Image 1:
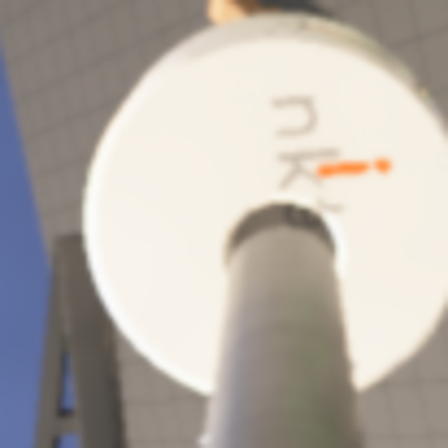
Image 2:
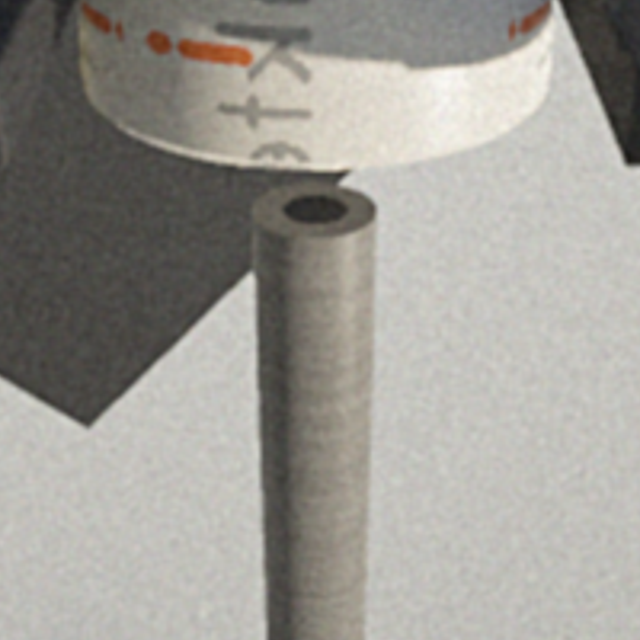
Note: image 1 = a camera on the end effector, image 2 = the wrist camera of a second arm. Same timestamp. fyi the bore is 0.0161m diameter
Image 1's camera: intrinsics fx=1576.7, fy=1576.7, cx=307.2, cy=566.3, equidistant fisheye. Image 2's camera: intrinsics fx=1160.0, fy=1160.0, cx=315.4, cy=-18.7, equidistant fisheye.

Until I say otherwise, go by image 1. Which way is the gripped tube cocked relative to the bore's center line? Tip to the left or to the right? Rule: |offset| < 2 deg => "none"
none
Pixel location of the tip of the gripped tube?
(283, 282)
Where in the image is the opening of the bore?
(283, 255)
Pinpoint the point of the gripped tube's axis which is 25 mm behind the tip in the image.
(283, 334)
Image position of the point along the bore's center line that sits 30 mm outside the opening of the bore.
(283, 311)
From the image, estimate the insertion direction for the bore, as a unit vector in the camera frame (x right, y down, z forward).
[-0.02, -0.42, 0.91]
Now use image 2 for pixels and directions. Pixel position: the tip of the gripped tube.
(315, 209)
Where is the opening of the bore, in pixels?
(315, 90)
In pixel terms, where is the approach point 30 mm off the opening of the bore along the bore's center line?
(315, 313)
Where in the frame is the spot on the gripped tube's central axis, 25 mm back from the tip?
(315, 379)
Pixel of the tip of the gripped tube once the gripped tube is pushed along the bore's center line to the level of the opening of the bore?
(315, 90)
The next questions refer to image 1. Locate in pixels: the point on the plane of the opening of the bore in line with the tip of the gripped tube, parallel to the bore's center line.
(283, 255)
